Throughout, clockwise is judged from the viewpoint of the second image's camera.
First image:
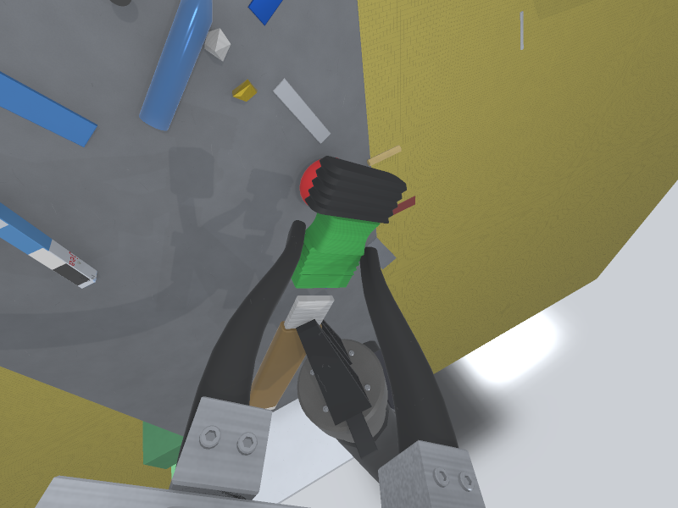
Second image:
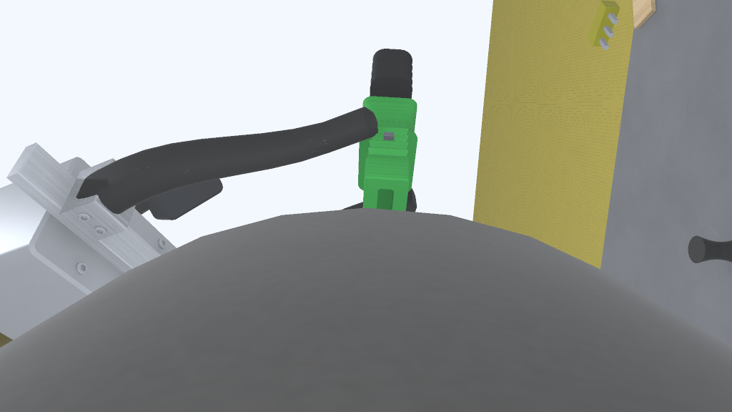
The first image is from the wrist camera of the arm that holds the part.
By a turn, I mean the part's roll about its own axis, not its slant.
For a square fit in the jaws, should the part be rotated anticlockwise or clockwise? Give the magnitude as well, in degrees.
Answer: Anticlockwise, 25 deg

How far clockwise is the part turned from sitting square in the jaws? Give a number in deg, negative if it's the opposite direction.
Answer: 25

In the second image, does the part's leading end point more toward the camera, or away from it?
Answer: Toward
